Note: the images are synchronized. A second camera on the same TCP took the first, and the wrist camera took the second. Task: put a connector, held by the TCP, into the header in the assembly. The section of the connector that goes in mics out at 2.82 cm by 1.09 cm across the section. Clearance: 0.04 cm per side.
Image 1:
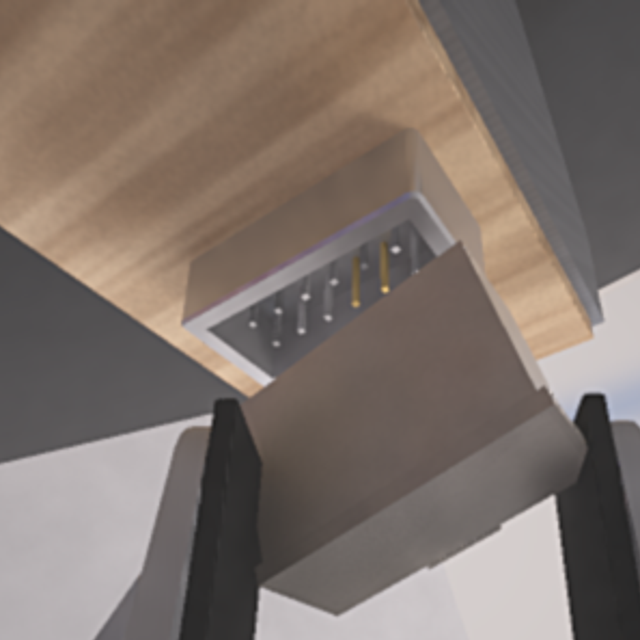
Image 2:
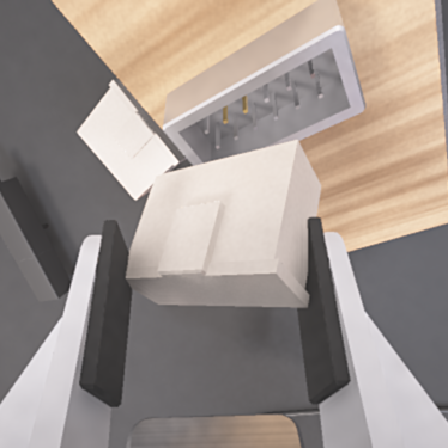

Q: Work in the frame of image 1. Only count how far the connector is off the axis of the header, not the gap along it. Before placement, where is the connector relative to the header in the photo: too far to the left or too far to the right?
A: It's too far to the right.
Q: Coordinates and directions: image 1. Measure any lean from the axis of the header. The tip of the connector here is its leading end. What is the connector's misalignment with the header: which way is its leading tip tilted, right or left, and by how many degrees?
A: Left, 12 degrees
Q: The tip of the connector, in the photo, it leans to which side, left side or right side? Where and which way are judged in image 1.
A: left
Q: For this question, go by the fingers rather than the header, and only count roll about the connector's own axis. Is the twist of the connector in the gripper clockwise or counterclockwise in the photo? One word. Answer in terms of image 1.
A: counterclockwise
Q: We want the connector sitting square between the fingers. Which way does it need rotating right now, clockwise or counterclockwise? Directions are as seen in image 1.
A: It needs rotating clockwise, by 33°.
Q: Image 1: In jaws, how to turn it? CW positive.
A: +33°
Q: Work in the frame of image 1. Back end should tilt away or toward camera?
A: away
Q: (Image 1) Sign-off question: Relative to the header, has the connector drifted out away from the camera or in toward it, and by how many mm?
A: In toward the camera, 4.7 mm
